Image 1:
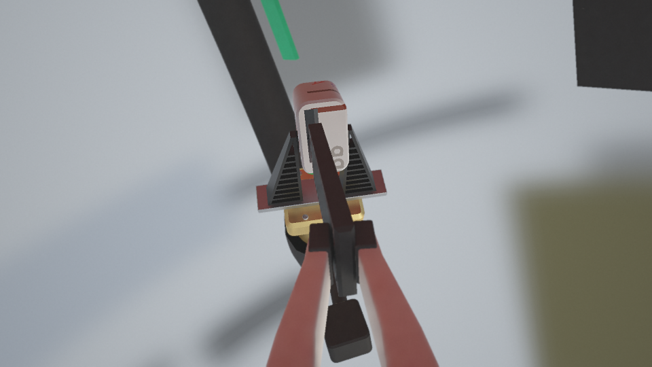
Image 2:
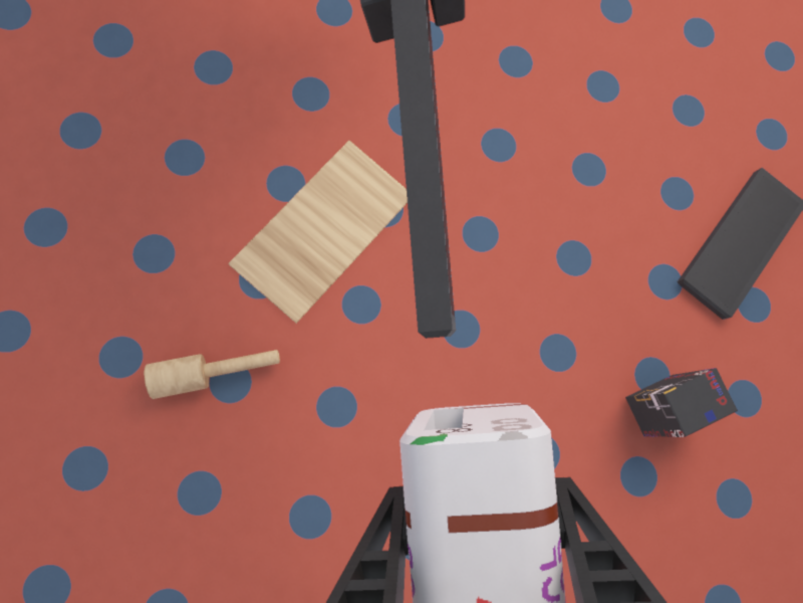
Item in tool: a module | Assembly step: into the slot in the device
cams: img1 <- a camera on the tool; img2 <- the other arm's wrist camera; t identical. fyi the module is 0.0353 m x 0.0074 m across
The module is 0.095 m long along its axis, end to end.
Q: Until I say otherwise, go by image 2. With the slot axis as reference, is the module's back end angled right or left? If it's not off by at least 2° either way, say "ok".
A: ok
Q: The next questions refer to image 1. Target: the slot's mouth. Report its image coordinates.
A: [313, 136]
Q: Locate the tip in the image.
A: [317, 150]
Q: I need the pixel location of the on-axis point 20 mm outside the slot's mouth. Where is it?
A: [317, 151]
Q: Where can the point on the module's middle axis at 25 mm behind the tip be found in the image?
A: [322, 172]
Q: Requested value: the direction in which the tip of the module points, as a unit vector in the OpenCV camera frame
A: [-0.14, -0.52, 0.84]
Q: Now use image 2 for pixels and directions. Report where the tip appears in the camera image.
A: [439, 337]
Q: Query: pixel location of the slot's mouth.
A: [446, 417]
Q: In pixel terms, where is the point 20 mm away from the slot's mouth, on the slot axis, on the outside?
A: [439, 334]
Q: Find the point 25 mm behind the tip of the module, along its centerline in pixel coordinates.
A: [431, 234]
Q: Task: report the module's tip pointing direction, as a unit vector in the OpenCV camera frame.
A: [0.08, 1.00, -0.04]
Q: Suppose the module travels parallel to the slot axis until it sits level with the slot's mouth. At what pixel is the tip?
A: [446, 417]
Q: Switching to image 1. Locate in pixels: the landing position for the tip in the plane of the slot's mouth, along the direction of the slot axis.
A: [313, 136]
